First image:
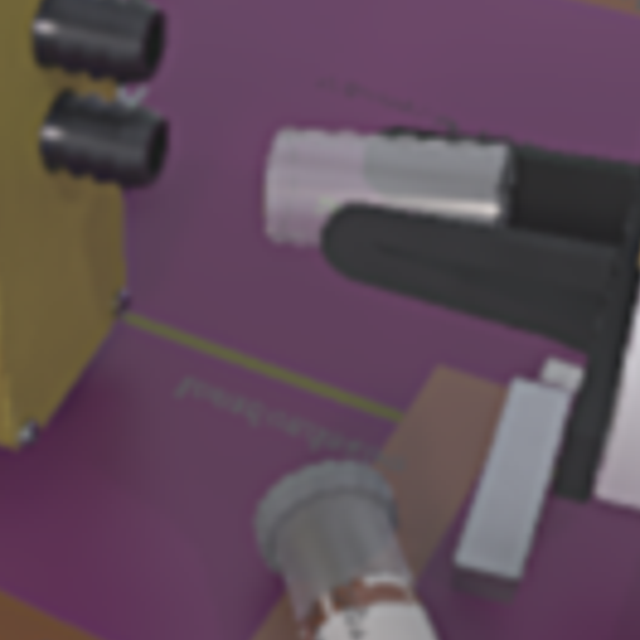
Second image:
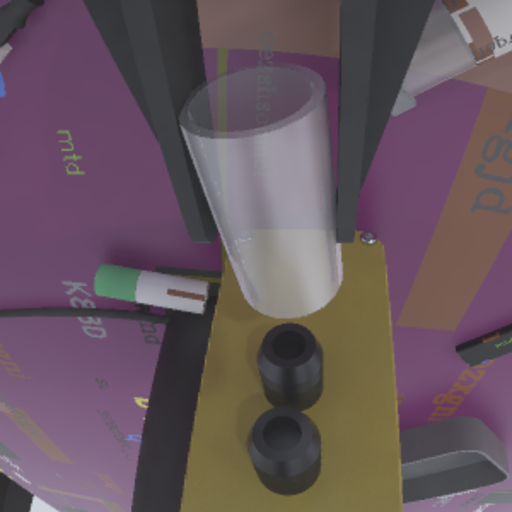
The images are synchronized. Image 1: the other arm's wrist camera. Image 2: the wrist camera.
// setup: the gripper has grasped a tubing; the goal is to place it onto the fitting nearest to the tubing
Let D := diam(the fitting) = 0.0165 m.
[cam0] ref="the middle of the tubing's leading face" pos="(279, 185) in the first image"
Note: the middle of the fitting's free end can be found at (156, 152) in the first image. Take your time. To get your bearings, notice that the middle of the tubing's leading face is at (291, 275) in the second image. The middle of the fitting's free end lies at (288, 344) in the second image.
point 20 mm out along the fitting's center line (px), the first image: (259, 176)
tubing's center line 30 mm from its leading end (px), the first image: (448, 200)
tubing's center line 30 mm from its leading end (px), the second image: (262, 151)
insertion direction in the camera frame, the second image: [0.01, 0.60, 0.80]
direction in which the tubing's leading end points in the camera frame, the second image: [0.09, 0.52, 0.85]
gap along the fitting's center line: 24 mm
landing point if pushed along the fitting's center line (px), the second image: (296, 346)
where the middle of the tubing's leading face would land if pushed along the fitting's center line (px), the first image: (152, 156)
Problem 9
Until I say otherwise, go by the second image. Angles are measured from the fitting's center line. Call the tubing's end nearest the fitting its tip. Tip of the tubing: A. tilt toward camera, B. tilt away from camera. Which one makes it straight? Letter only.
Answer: A
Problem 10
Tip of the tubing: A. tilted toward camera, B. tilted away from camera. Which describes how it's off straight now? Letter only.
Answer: B
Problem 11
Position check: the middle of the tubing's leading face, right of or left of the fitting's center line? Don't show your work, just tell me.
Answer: right
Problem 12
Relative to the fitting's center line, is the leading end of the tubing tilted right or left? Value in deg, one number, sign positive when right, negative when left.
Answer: 6
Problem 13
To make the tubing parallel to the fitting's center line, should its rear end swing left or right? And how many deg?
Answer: right, 6°
